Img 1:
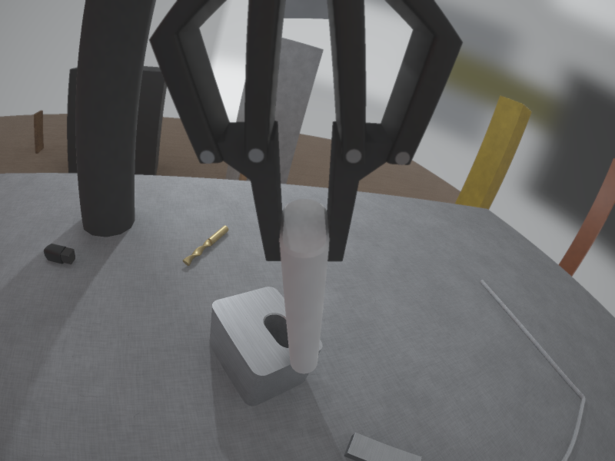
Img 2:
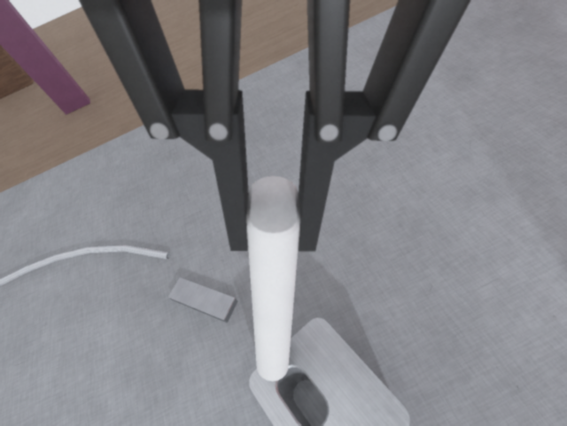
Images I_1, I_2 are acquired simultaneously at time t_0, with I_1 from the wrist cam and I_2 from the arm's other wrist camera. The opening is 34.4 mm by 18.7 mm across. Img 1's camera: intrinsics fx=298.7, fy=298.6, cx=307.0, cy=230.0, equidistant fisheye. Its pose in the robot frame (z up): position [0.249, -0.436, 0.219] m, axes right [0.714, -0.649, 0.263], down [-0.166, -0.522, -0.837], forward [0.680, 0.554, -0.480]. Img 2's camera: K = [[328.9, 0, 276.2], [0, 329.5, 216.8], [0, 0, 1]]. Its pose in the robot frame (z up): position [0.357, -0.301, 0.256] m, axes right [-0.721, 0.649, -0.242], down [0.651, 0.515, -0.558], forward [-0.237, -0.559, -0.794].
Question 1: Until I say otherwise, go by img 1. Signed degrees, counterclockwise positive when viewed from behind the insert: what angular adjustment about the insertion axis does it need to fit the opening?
+36

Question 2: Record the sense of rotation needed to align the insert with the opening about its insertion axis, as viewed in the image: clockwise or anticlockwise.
anticlockwise

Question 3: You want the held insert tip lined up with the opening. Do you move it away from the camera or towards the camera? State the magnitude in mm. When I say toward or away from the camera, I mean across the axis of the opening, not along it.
away, 18 mm

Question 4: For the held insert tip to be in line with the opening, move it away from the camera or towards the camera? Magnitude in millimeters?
away, 18 mm

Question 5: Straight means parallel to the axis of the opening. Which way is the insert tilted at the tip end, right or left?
Right

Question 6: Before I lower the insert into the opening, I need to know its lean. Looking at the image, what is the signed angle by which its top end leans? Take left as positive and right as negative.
11°

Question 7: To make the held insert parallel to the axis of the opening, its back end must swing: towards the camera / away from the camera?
away

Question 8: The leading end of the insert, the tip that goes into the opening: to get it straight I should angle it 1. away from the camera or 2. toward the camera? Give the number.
2

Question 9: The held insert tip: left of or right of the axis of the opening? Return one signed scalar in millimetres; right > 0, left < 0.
+20

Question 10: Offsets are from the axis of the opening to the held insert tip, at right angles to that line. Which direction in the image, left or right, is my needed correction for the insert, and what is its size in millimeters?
Left, 20 mm
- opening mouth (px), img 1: [282, 329]
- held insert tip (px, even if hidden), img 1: [303, 351]
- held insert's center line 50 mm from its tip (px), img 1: [304, 314]
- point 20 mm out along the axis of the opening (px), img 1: [288, 312]
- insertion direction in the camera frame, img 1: [-0.26, 0.84, 0.48]
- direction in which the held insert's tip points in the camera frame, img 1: [-0.01, 0.74, 0.67]
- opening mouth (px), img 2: [301, 396]
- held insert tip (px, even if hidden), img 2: [272, 352]
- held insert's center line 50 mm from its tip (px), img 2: [272, 305]
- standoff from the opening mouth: 7 mm
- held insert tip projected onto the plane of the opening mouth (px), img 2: [275, 354]
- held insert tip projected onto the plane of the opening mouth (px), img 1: [301, 357]

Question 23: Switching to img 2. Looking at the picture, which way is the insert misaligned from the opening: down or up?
Up

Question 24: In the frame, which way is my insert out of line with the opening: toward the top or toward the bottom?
top
